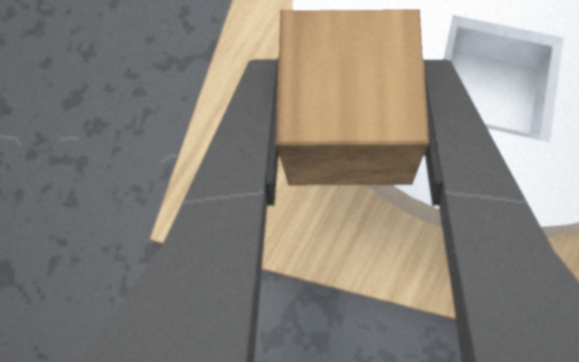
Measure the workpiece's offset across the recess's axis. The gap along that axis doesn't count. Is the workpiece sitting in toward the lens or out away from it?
in
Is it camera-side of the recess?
Yes.
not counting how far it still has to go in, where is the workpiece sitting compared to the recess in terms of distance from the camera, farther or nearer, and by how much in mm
nearer, 32.9 mm
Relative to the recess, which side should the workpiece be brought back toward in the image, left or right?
Right
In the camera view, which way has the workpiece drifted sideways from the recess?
To the left
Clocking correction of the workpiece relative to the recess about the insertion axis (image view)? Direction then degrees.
CW 14 deg
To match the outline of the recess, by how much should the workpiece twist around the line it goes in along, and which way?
Clockwise, 14°.
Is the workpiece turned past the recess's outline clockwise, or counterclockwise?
counterclockwise
